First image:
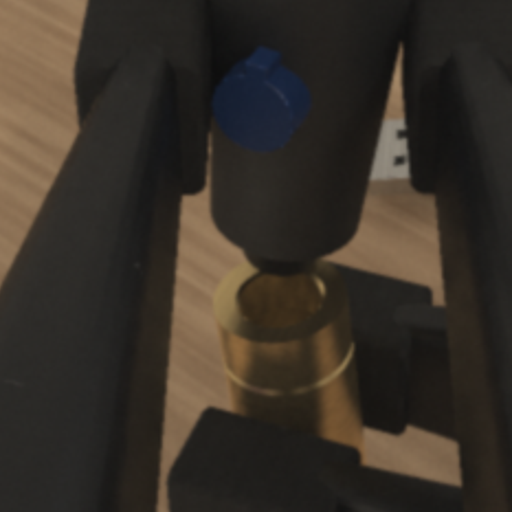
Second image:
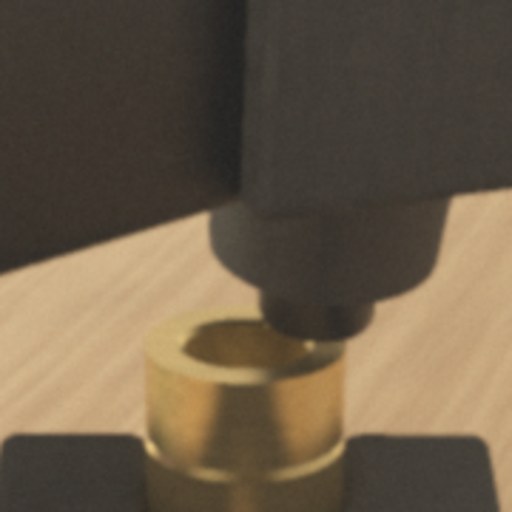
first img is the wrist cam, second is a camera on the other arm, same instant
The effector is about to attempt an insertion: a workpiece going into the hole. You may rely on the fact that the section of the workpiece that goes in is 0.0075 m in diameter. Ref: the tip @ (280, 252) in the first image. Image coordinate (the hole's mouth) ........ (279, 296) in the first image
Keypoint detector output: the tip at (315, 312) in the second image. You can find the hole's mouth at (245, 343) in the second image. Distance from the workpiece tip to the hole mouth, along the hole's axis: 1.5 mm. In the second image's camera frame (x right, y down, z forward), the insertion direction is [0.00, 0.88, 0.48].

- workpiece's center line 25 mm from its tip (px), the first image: (305, 35)
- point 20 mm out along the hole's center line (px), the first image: (254, 126)
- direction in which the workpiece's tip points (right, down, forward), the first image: [-0.09, 0.82, 0.57]
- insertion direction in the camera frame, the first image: [0.11, 0.82, 0.56]
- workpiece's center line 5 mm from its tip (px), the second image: (323, 244)
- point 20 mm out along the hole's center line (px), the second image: (248, 27)
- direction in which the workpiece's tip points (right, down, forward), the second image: [-0.07, 0.77, 0.63]
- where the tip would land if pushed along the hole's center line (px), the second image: (314, 334)
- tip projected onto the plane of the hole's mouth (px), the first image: (282, 263)
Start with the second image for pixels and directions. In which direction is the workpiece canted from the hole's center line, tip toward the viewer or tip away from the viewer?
away
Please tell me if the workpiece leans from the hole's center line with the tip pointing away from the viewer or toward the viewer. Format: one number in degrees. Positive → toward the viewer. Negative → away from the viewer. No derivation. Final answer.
-11
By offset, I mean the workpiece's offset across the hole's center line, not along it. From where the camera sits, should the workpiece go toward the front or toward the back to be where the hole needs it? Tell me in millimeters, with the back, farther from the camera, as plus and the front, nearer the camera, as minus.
-1.6 mm
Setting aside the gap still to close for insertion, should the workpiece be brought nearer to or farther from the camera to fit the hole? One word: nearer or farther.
nearer
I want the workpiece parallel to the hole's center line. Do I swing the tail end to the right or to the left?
left
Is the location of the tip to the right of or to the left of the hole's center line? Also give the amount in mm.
right, 4.4 mm
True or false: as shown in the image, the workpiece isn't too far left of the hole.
True
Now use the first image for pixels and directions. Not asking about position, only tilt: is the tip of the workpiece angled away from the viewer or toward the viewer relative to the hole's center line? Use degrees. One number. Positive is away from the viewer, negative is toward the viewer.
1
